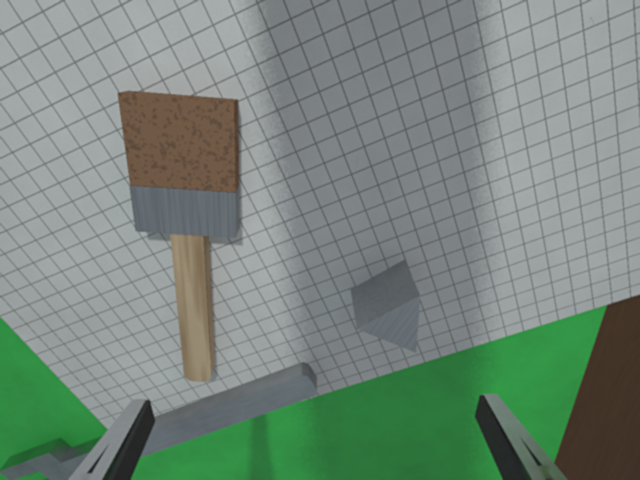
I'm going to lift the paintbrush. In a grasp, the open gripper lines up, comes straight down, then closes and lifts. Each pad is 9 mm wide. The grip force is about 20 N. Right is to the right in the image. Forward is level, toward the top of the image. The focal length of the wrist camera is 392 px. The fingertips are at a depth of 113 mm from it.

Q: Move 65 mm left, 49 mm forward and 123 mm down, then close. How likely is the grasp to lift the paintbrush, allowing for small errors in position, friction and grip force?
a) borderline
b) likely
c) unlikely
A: b
